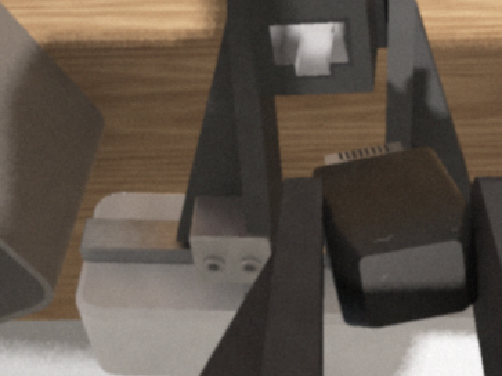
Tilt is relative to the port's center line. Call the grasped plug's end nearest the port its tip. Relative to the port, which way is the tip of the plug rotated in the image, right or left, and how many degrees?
Left, 8 degrees
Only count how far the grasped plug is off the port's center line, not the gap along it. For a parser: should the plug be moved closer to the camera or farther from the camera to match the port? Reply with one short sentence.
It should be moved closer to the camera.
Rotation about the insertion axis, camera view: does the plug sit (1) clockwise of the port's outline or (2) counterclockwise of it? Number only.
2
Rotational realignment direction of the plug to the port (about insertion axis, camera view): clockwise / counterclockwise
clockwise
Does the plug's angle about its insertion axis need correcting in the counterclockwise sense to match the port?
No.
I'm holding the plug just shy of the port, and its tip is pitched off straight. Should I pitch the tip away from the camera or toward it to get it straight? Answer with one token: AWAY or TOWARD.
TOWARD
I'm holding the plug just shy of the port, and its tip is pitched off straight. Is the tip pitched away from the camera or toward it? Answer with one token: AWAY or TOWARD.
AWAY
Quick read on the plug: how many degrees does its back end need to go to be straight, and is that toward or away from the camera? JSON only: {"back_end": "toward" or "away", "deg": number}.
{"back_end": "away", "deg": 18}
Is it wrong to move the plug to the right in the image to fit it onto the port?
Yes
